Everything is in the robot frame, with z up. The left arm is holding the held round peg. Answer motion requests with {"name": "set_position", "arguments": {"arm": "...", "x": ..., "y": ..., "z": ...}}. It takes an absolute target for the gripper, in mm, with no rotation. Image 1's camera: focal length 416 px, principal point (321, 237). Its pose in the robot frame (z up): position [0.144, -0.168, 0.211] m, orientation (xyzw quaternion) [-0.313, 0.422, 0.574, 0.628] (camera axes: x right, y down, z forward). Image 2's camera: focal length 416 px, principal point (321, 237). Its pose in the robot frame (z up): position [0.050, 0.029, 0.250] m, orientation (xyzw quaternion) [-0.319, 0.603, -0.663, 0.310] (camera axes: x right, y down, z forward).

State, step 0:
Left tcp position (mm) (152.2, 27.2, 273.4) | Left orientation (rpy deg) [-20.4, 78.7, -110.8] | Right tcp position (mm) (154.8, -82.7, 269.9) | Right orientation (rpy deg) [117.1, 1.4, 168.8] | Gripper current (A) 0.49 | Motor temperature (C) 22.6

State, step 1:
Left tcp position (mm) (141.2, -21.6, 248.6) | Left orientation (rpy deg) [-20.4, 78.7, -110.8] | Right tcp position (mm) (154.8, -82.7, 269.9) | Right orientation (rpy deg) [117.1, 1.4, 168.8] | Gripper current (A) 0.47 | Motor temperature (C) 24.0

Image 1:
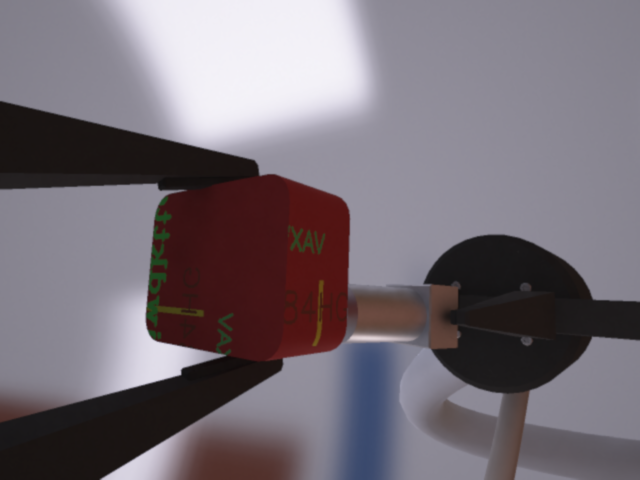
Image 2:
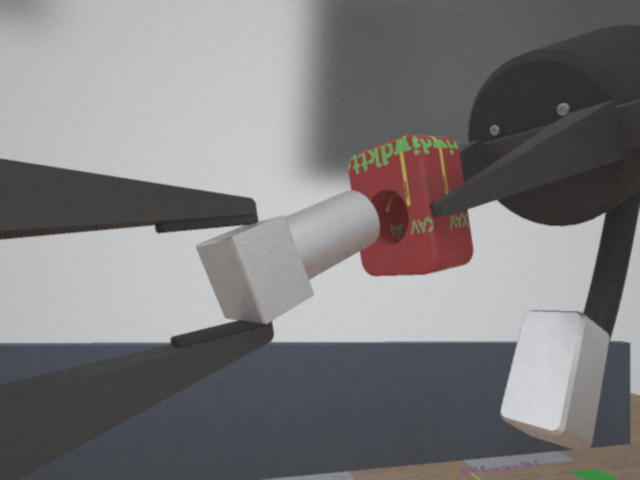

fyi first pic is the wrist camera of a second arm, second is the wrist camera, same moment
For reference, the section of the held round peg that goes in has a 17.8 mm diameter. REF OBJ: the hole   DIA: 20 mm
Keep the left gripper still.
{"name": "set_position", "arguments": {"arm": "left", "x": 141.2, "y": -21.6, "z": 248.6}}
